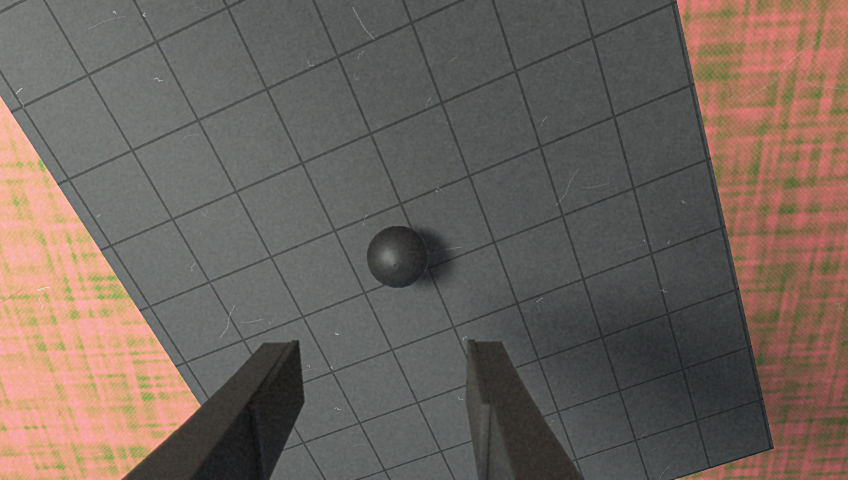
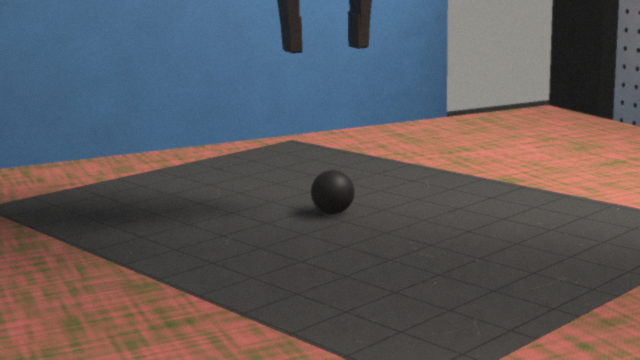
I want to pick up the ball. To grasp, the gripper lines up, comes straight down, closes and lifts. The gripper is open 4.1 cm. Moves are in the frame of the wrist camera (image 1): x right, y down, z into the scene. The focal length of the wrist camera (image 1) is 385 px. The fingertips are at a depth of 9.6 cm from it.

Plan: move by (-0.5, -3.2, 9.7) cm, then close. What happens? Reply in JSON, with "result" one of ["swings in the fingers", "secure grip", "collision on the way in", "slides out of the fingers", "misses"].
{"result": "secure grip"}

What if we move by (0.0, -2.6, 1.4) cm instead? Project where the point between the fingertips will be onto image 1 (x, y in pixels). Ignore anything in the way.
(389, 263)

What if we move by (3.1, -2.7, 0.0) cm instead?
(508, 261)
